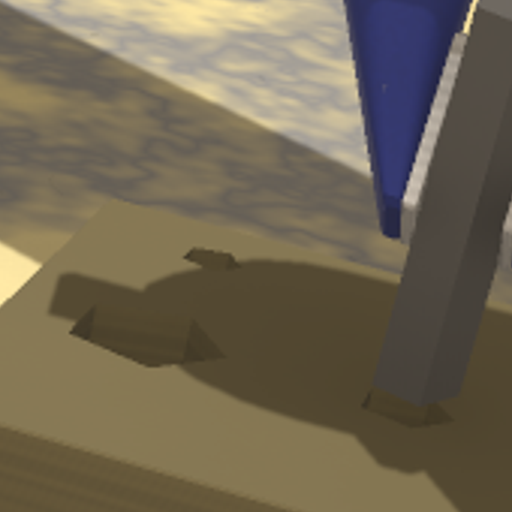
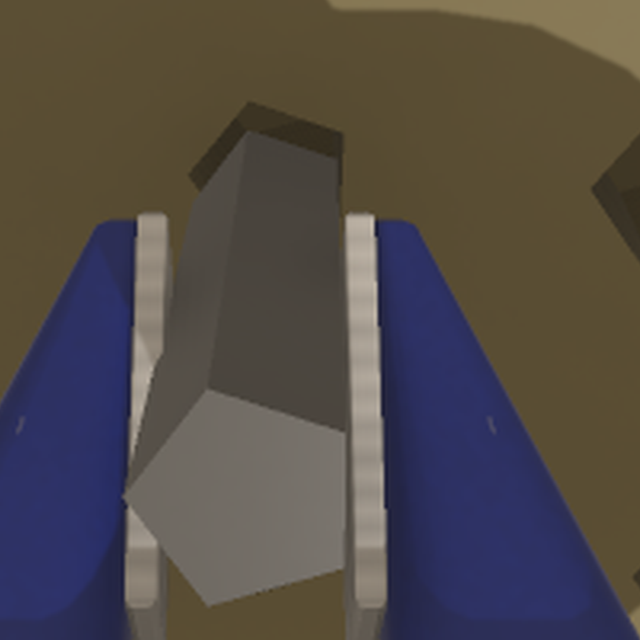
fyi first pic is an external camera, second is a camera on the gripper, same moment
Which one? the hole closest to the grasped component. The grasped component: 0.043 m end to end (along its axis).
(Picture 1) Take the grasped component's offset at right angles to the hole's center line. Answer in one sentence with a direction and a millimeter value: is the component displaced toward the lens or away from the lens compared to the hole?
It is displaced 1 mm away from the lens.
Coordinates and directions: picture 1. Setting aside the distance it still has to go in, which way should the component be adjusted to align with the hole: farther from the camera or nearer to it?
Nearer
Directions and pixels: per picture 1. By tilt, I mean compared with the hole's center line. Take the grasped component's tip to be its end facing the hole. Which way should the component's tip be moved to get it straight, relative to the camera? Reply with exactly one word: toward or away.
toward
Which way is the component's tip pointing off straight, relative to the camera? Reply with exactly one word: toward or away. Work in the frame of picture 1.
away
